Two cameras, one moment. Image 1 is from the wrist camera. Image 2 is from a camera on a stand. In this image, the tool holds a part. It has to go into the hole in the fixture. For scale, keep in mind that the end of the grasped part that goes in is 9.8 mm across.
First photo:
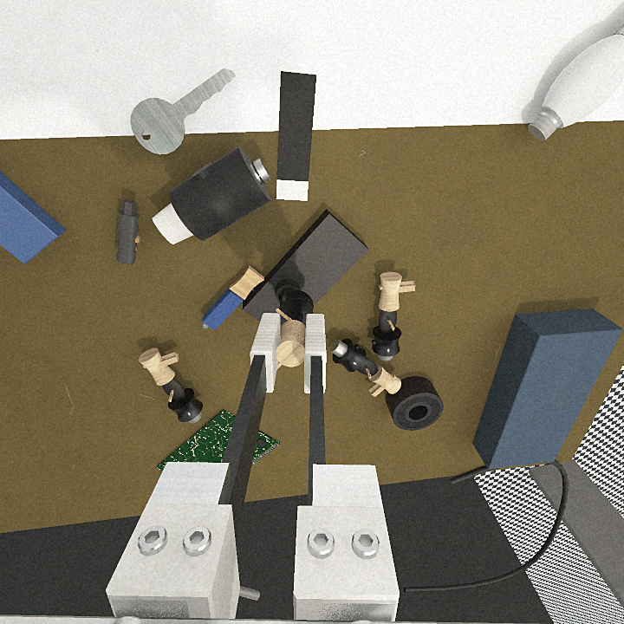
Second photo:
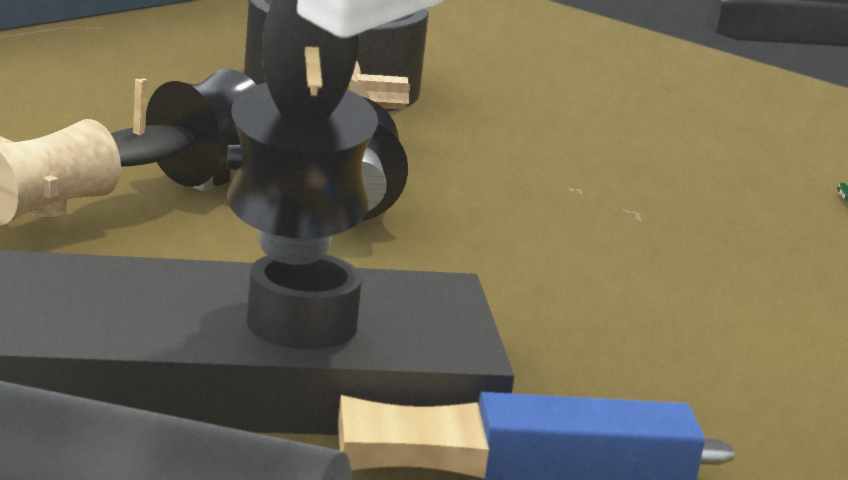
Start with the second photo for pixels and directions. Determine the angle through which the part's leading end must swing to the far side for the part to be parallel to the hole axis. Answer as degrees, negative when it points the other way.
-11

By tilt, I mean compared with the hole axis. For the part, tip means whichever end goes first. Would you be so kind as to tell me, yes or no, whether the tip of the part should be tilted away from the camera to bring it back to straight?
No

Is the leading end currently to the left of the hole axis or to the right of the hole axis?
left

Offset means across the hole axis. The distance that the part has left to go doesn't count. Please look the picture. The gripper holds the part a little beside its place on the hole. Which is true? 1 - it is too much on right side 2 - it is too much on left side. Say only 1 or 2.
2

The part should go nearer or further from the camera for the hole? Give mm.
Nearer, 5.1 mm.

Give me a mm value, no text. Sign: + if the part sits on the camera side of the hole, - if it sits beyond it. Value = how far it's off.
-5.1
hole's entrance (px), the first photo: [288, 296]
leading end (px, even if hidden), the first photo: [297, 301]
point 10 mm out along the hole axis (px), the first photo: [289, 304]
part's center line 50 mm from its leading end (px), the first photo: [292, 341]
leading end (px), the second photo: [294, 244]
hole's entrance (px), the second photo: [306, 273]
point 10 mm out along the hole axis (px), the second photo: [312, 204]
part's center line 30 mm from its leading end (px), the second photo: [310, 47]
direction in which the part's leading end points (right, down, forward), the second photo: [-0.11, 0.82, 0.55]
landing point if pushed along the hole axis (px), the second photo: [293, 257]
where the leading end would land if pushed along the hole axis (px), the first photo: [297, 299]

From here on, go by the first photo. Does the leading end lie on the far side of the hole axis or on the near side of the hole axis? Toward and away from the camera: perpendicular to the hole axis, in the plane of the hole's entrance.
far side

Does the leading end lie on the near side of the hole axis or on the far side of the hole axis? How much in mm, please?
far side, 3.0 mm
